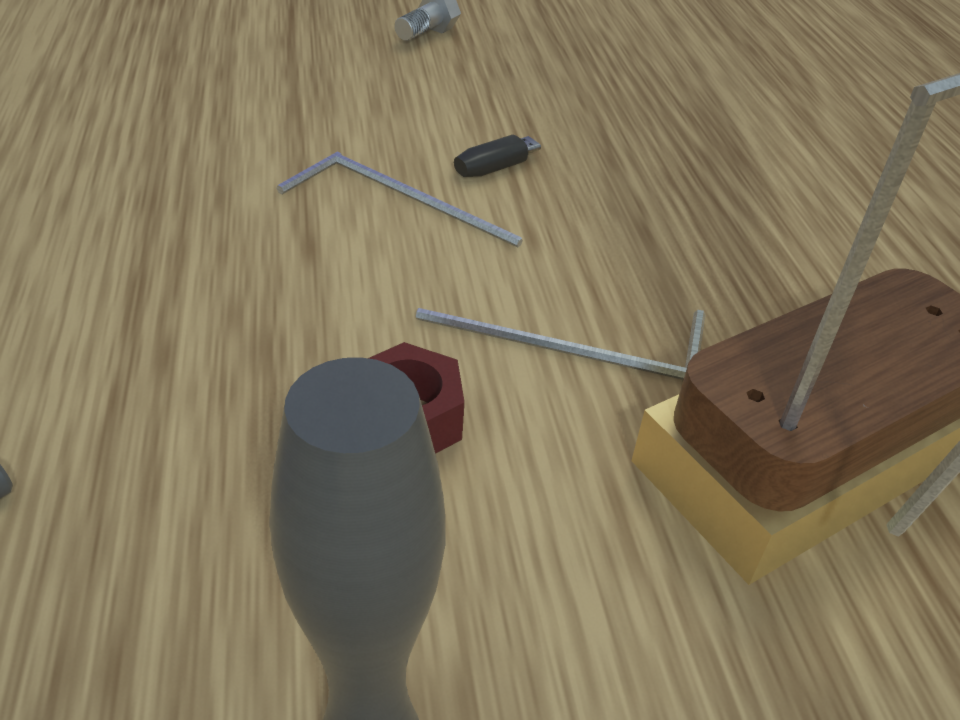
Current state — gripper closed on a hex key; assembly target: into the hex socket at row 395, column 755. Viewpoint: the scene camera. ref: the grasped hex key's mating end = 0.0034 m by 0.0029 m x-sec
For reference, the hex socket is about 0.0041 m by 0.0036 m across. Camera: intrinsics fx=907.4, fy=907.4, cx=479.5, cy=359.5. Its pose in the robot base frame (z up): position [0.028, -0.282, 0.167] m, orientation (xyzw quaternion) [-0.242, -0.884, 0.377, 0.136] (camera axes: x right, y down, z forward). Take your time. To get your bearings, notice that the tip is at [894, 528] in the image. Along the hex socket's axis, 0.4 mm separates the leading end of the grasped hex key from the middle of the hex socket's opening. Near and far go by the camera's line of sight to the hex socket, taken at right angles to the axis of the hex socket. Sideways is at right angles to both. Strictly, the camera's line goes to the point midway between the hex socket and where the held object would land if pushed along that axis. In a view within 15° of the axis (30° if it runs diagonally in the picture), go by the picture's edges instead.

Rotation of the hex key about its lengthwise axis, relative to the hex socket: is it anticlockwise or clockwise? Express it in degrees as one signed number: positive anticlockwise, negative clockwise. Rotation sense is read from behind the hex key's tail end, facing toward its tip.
2

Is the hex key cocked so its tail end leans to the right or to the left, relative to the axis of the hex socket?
right

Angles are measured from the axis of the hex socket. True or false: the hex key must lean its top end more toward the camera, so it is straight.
False

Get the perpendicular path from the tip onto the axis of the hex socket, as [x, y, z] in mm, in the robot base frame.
[-2.6, -38.9, 0.0]

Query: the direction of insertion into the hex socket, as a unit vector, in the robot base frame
[0.00, 0.00, -1.00]

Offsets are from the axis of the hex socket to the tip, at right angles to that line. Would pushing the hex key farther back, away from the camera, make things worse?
No

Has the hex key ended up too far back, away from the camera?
No

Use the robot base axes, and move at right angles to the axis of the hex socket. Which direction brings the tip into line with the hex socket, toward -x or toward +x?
-x
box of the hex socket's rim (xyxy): [746, 389, 764, 402]
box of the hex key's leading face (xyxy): [886, 520, 903, 536]
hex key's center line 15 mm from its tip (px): [929, 490]
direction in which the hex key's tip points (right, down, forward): [-0.02, 0.59, 0.81]
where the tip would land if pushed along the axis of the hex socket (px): [894, 530]
